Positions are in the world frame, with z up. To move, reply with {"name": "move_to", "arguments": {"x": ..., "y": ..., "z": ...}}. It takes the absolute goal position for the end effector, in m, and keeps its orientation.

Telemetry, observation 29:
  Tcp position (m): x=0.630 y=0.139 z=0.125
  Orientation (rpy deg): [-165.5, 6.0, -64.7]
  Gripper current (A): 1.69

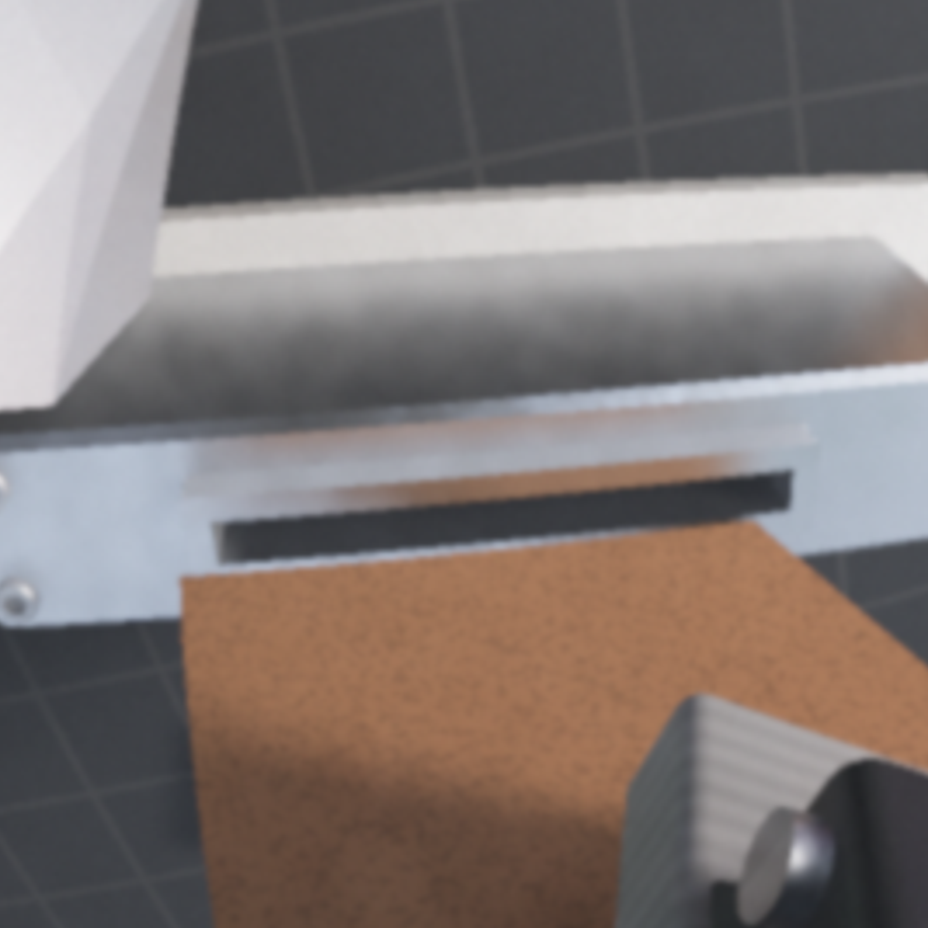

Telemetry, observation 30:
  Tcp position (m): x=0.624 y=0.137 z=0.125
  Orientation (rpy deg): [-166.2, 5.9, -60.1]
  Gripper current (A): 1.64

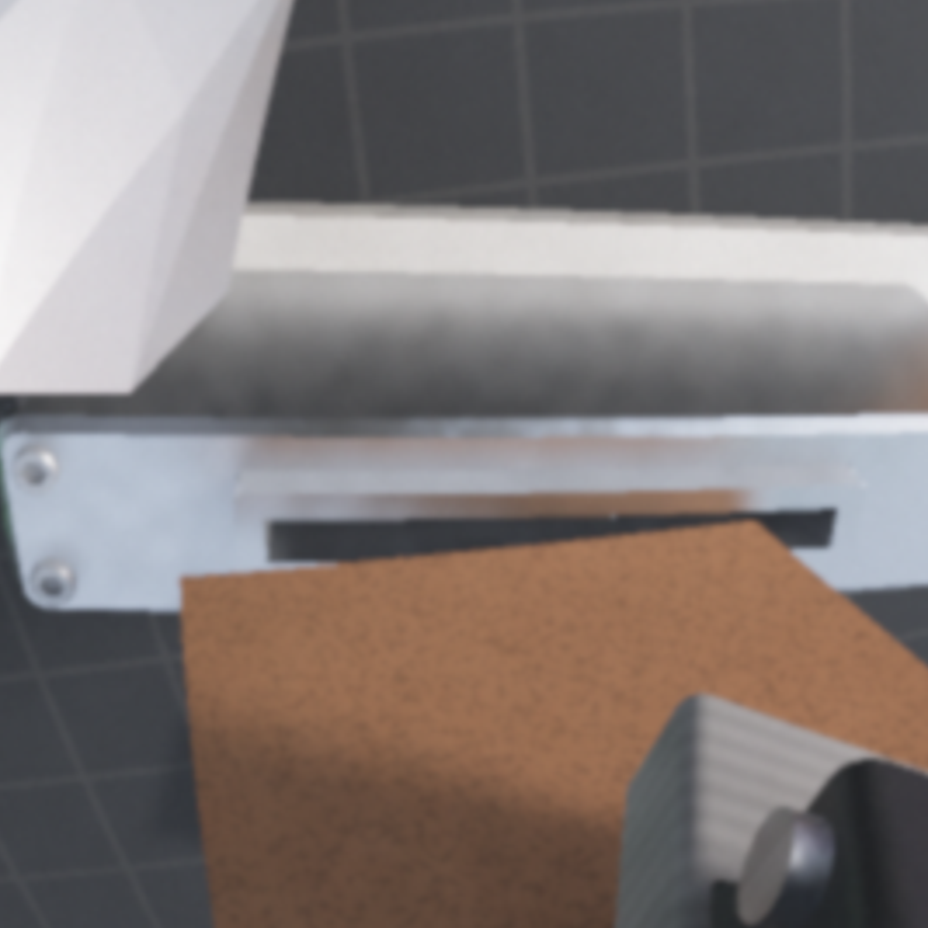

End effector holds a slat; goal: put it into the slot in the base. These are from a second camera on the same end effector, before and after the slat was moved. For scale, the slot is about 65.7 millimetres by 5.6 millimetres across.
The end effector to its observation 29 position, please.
{"name": "move_to", "arguments": {"x": 0.630, "y": 0.139, "z": 0.125}}

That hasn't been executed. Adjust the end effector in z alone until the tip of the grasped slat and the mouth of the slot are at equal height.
{"name": "move_to", "arguments": {"x": 0.624, "y": 0.137, "z": 0.119}}
